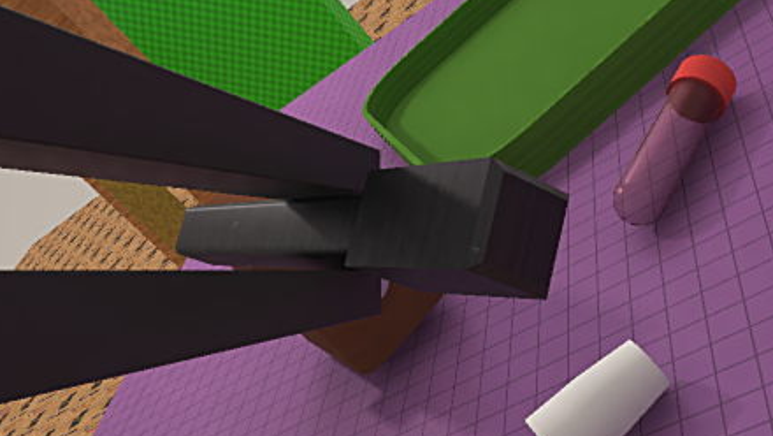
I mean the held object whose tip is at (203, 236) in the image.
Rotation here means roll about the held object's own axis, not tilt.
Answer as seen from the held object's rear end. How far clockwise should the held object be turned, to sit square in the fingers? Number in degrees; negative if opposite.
-16

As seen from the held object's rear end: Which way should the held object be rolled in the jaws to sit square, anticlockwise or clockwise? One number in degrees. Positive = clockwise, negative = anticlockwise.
-16

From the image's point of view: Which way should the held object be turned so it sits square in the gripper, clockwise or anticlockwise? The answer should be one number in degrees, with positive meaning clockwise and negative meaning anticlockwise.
-16
